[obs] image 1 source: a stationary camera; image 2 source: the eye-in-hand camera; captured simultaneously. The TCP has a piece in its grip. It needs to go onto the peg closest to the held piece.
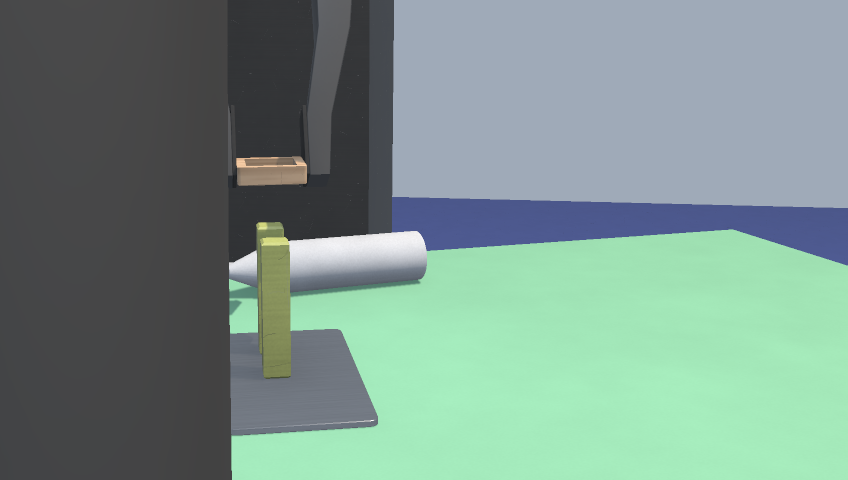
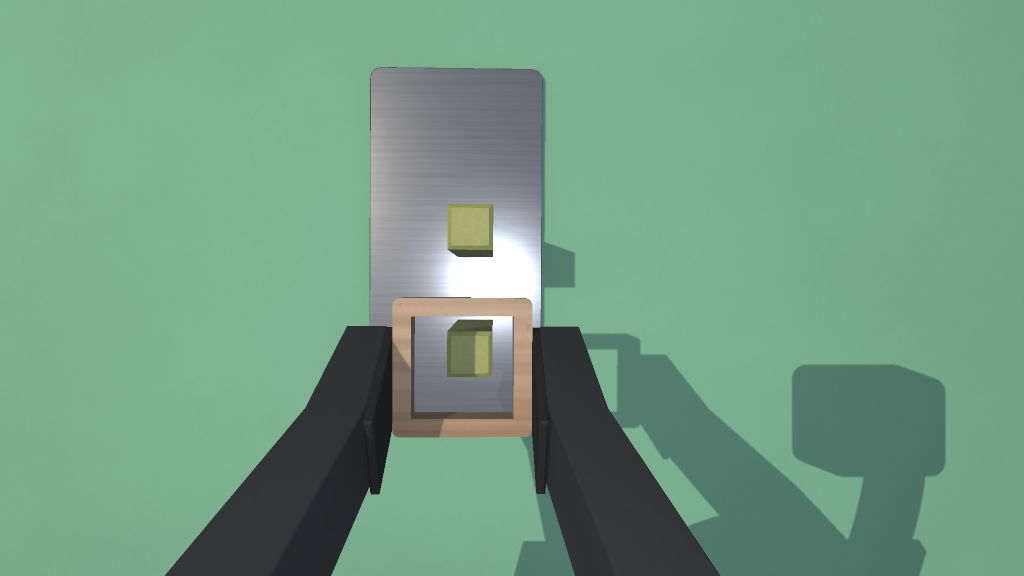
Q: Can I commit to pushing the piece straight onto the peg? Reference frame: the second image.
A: Yes. It's lined up and straight, so guide it straight on.

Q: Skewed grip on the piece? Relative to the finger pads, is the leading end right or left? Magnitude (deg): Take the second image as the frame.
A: Left, 0.7 deg
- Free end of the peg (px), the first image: (269, 224)
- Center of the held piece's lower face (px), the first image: (270, 179)
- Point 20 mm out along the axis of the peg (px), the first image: (269, 171)
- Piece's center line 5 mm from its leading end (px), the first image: (270, 166)
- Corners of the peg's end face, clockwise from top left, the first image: (258, 222), (279, 222), (281, 226), (259, 226)
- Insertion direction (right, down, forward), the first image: [-0.02, 0.98, 0.22]
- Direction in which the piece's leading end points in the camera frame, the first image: [0.00, 0.98, 0.22]
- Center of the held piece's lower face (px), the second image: (463, 363)
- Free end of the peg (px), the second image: (469, 354)
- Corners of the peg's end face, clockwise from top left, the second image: (450, 335), (488, 336), (488, 373), (450, 373)
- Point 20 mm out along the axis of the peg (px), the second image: (466, 366)
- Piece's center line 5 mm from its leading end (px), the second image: (462, 366)
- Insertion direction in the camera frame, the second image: [-0.03, -0.01, 1.00]
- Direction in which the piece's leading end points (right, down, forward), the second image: [-0.04, -0.01, 1.00]
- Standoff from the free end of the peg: 16.9 mm
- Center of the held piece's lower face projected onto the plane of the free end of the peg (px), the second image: (466, 354)
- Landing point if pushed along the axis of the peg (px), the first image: (271, 224)
